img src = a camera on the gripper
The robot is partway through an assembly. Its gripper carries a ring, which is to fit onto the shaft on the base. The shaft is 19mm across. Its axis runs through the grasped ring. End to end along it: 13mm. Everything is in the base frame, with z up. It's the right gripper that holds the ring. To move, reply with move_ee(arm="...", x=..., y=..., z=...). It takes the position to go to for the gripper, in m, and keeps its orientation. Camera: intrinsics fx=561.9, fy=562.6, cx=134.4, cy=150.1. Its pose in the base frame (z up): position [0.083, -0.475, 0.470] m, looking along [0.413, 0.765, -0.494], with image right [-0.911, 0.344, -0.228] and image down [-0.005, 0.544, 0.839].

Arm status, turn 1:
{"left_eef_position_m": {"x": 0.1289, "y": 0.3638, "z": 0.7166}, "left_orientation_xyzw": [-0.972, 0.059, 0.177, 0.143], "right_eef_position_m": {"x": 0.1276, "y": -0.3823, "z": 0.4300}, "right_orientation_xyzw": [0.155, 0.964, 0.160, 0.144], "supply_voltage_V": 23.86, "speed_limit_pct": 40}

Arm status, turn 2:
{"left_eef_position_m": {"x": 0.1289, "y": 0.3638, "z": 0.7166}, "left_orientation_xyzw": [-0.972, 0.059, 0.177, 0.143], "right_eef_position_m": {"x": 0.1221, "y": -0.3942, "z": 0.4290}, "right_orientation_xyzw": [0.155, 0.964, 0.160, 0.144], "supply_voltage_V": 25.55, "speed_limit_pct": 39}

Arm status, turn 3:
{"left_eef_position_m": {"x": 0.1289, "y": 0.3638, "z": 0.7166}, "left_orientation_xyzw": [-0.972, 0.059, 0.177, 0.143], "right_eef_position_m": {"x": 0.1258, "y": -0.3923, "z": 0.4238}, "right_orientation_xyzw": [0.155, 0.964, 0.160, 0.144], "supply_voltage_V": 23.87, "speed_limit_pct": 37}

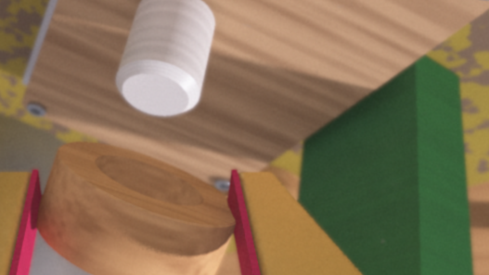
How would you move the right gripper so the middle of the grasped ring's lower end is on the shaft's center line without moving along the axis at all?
move_ee(arm="right", x=0.1328, y=-0.3852, z=0.4238)
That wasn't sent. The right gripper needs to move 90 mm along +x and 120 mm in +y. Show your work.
Now at {"x": 0.1258, "y": -0.3923, "z": 0.4238}
Move by {"x": 0.0900, "y": 0.1200, "z": 0.0000}
x: 0.1258 + 0.0900 = 0.2158
y: -0.3923 + 0.1200 = -0.2723
z: 0.4238 + 0.0000 = 0.4238
Final answer: move_ee(arm="right", x=0.2158, y=-0.2723, z=0.4238)
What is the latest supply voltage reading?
23.87 V
